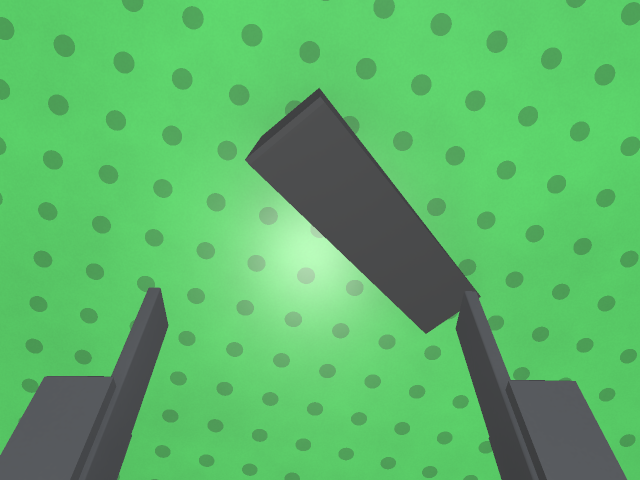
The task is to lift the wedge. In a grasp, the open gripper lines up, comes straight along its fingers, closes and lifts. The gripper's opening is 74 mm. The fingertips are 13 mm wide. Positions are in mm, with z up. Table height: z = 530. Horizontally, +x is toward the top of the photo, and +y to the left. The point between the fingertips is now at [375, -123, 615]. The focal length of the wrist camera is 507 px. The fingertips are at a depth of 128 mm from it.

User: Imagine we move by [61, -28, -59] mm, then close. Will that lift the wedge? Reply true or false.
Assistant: false

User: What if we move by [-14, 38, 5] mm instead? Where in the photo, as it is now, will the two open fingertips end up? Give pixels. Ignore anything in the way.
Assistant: [15, 366] and [310, 369]

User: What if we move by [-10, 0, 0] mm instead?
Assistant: [169, 340] and [455, 343]
